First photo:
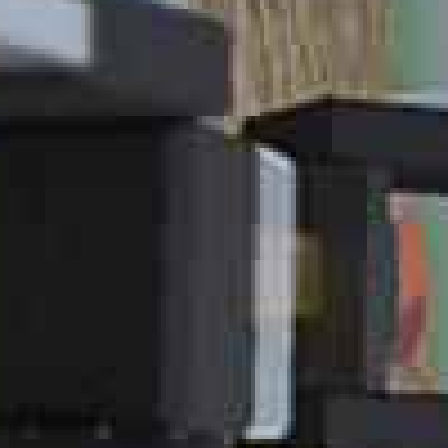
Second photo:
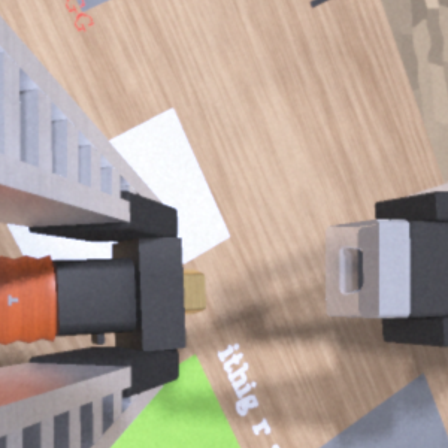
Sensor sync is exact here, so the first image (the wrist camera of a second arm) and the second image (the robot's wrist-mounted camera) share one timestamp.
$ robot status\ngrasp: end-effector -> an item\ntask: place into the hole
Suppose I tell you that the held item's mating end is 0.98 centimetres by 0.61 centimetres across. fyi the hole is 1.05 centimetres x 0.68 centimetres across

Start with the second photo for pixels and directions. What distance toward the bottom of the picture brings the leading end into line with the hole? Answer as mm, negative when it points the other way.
-5
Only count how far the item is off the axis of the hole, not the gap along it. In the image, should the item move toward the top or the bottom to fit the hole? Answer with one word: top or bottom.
top
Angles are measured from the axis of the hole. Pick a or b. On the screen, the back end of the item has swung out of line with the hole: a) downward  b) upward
a
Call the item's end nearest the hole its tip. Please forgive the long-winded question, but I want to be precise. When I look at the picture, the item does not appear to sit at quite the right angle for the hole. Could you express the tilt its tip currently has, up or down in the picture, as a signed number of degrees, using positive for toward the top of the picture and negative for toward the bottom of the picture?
+2°
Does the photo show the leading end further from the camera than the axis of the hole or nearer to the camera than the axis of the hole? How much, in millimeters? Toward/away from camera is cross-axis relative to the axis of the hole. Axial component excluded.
Further, 4 mm
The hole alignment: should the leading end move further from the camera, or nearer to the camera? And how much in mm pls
Nearer, 4 mm
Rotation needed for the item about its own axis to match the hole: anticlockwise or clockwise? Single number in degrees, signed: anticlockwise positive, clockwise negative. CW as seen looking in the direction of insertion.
0
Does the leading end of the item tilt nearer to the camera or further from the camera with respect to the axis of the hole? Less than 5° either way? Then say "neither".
neither
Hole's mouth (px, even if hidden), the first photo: [181, 296]
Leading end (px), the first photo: [268, 273]
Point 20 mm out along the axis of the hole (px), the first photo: [258, 312]
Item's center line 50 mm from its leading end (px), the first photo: [394, 291]
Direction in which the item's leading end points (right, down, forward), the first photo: [-0.38, -0.04, -0.92]
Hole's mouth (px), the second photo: [351, 270]
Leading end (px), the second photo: [198, 291]
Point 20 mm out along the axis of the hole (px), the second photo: [277, 269]
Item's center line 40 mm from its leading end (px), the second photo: [15, 299]
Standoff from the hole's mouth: 37 mm
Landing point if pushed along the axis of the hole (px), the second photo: [338, 290]
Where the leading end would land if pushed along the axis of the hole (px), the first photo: [130, 236]
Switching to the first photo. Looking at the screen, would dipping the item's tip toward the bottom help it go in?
No
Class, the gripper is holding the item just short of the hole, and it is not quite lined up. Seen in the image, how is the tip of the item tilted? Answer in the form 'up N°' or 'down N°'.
down 2°
